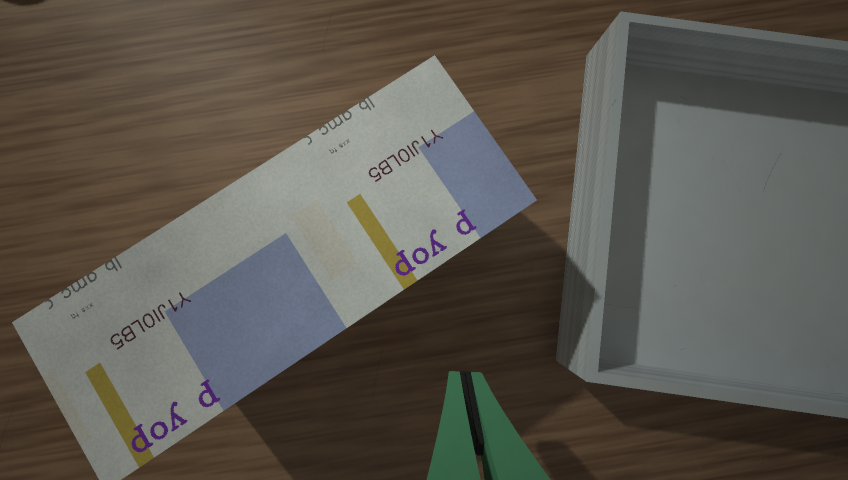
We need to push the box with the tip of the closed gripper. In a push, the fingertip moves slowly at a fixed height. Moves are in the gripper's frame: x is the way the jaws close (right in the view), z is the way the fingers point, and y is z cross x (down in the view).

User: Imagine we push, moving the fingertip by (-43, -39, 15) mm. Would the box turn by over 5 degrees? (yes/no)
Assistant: yes

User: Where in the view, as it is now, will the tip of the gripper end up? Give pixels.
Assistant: (342, 249)

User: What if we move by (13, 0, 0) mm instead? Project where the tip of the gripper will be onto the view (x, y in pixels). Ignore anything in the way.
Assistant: (502, 377)
